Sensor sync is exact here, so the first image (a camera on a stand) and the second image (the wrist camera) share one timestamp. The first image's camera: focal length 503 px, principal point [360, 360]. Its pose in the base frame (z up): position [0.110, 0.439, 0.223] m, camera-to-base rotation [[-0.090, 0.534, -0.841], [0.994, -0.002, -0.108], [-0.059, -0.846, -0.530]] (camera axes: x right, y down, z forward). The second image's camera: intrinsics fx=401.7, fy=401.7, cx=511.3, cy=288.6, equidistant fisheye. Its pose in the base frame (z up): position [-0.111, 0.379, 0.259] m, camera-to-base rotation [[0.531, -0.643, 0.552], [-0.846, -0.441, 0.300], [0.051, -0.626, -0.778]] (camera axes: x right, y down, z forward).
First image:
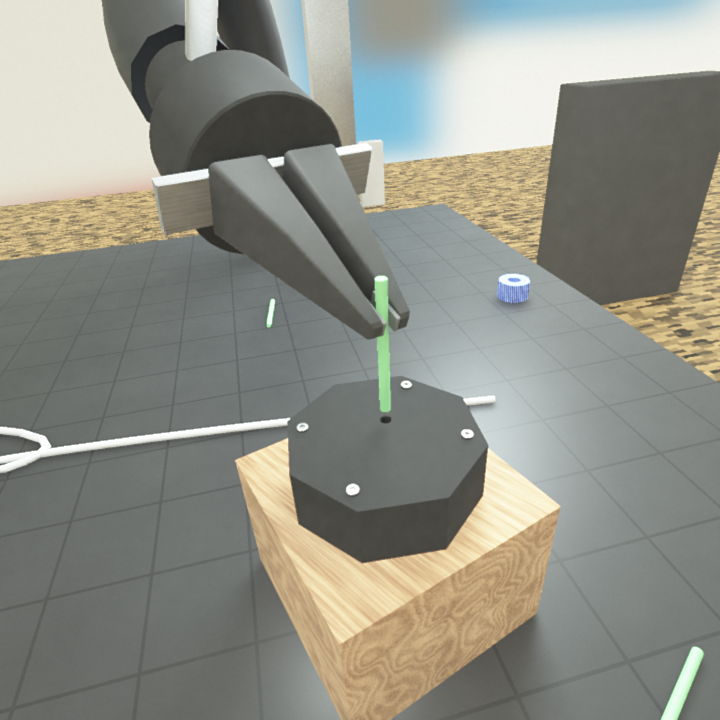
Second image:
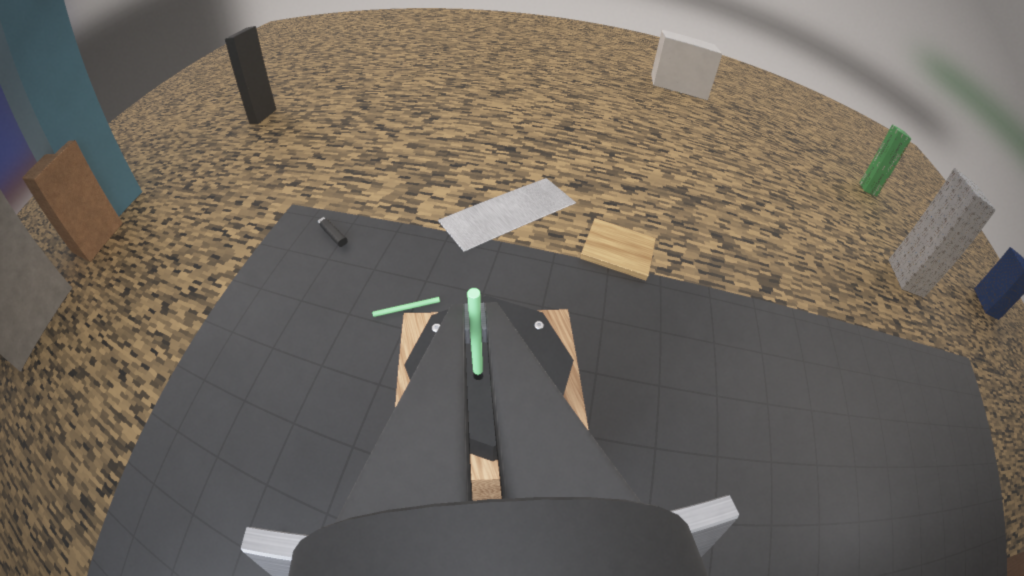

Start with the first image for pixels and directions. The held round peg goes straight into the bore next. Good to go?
Yes. It's lined up and straight, so slide it straight in.
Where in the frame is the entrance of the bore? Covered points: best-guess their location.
[385, 419]
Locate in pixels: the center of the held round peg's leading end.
[385, 409]
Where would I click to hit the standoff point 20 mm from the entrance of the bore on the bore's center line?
[384, 377]
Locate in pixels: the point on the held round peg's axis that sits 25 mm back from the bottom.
[383, 354]
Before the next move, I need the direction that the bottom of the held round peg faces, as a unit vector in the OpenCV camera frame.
[0.05, 0.85, 0.53]
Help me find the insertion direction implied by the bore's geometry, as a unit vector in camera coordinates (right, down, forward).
[0.06, 0.85, 0.53]
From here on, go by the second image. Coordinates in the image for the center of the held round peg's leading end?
[478, 370]
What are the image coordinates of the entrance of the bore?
[478, 375]
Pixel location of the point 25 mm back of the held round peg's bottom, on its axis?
[476, 340]
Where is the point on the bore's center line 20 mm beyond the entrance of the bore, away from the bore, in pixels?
[477, 353]
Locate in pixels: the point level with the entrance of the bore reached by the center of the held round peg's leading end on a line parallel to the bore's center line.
[478, 375]
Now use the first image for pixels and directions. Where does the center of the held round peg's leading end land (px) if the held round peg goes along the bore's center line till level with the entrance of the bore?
[385, 419]
